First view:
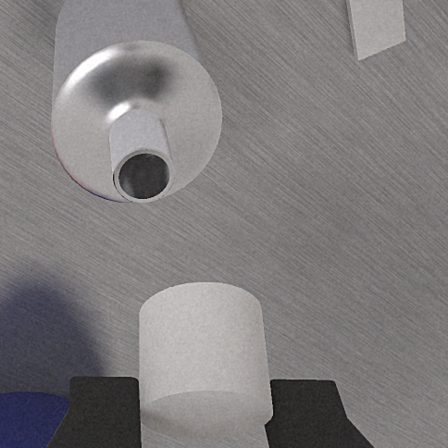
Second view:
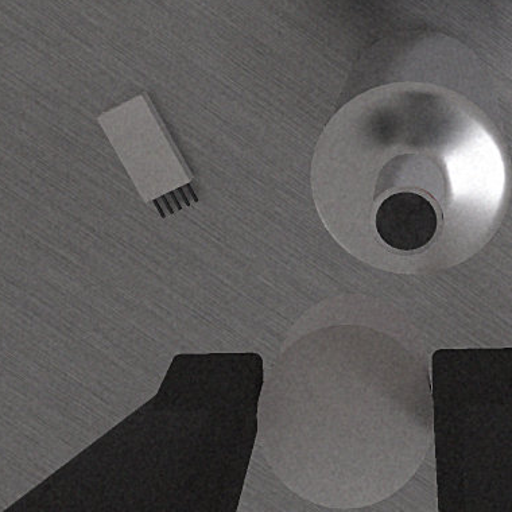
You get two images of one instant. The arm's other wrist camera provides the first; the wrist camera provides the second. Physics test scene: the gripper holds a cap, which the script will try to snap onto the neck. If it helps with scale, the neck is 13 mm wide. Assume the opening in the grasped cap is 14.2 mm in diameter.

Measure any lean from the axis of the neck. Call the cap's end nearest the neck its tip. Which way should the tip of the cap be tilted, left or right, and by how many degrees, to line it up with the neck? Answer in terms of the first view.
Left, 7 degrees

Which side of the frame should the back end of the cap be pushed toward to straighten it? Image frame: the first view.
Right

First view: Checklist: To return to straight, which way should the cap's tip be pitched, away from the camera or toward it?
The tip should be pitched 15° away from the camera.

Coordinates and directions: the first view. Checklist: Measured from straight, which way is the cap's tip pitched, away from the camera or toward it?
The tip is pitched 15° toward the camera.
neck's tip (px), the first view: x=144, y=176
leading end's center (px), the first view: x=199, y=314
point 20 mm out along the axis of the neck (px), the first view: x=153, y=234
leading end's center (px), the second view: x=353, y=370
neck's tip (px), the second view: x=406, y=221
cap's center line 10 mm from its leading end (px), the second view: x=348, y=395
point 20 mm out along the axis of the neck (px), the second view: x=400, y=273
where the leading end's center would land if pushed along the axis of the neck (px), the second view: x=379, y=230
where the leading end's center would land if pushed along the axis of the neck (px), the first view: x=167, y=169
